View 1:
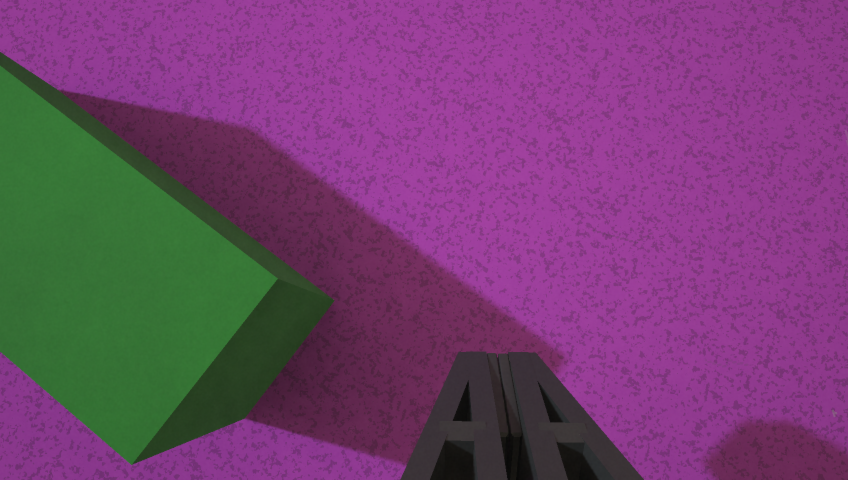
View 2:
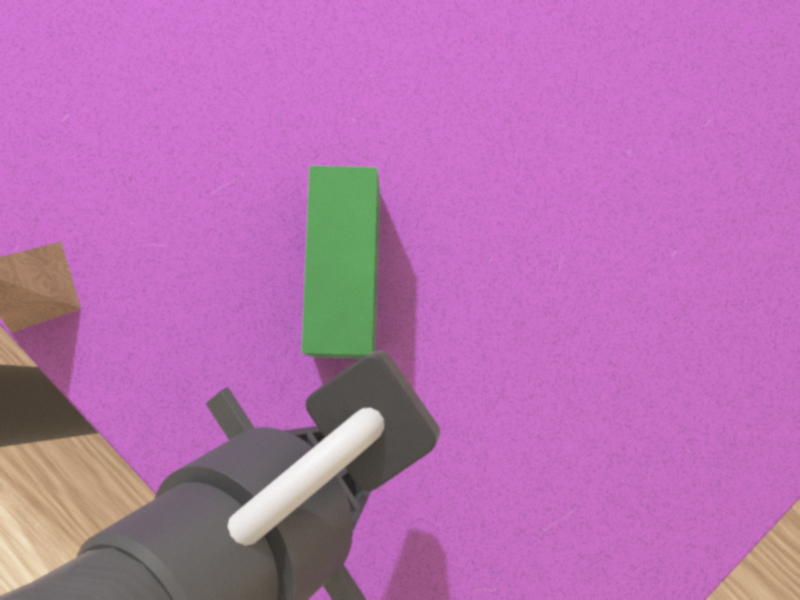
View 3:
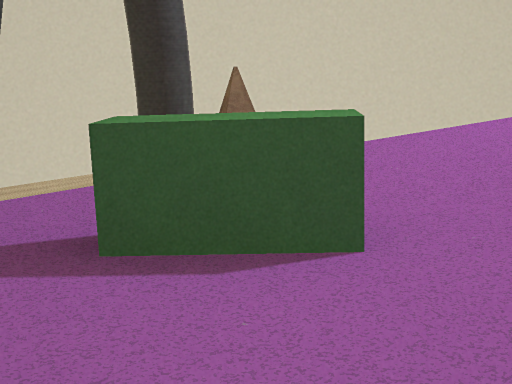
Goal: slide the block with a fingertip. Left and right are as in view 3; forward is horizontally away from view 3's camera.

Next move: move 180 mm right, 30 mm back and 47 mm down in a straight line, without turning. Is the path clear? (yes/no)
no
